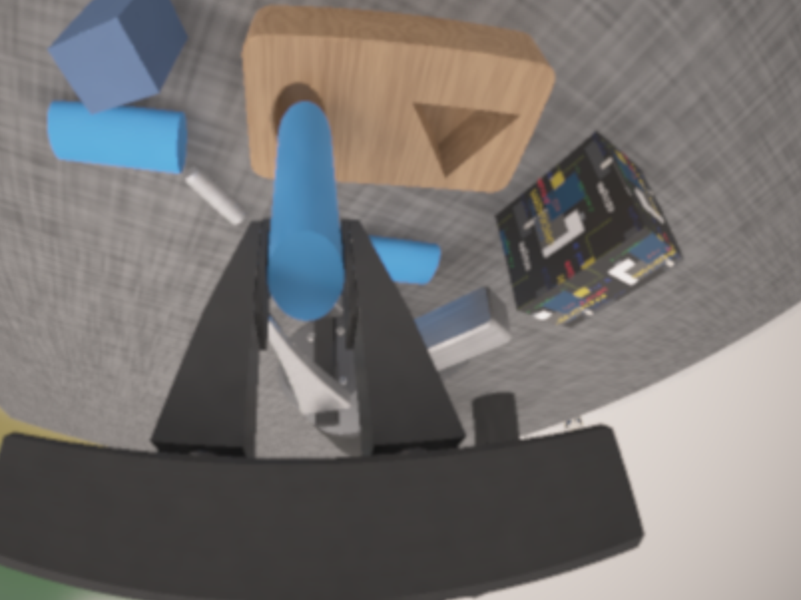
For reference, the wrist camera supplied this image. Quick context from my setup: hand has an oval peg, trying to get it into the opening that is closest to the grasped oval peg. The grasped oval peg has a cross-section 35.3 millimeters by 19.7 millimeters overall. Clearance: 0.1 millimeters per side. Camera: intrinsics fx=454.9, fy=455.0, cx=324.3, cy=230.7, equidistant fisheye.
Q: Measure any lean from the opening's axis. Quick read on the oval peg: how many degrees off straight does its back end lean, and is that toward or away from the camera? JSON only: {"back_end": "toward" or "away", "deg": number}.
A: {"back_end": "toward", "deg": 10}
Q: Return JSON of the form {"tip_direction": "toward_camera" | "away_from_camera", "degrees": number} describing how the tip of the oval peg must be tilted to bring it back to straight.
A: {"tip_direction": "toward_camera", "degrees": 10}
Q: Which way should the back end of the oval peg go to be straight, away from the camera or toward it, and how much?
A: Away from the camera, 10 degrees.
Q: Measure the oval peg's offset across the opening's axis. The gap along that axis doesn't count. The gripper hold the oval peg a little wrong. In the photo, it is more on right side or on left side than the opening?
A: Right side
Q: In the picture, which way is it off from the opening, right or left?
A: right
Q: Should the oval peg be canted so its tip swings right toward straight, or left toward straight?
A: Right
